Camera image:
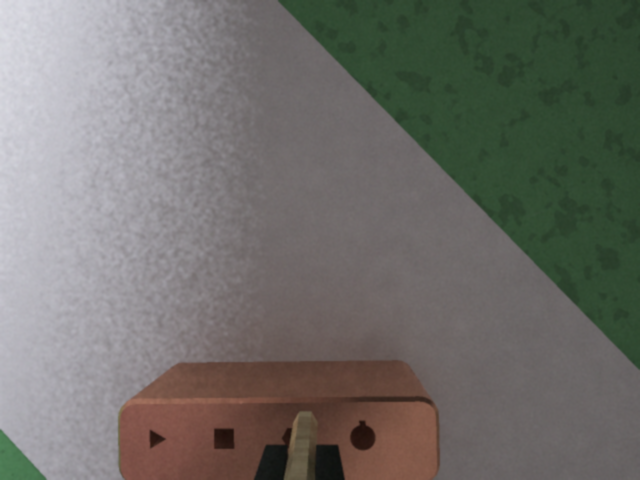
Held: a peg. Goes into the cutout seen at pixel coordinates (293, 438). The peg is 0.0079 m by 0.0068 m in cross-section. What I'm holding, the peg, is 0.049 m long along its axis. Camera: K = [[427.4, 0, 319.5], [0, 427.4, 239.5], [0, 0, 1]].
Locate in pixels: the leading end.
[305, 422]
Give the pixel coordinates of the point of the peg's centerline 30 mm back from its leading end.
[300, 470]
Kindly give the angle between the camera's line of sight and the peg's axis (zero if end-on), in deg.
22°
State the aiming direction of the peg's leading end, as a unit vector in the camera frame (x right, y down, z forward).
[0.01, 0.01, 1.00]
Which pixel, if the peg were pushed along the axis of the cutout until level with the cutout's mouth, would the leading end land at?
[307, 405]
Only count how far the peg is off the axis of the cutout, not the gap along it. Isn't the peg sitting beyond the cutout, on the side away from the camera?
No
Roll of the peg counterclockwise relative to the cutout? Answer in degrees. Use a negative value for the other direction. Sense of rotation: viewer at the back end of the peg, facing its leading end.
0
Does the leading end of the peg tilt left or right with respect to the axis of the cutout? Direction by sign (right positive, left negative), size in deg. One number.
-1
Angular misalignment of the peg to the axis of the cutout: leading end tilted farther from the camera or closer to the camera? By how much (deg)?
0°
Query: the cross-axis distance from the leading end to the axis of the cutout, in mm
12.9 mm
